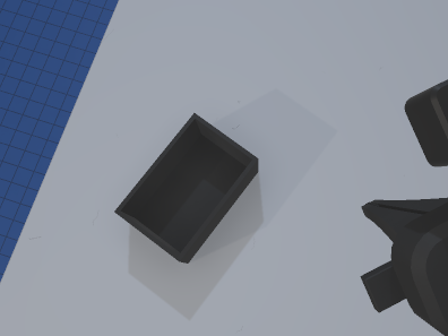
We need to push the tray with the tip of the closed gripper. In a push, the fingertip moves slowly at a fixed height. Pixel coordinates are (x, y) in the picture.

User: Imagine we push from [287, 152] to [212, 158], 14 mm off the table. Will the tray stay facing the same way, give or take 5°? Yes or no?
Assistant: No
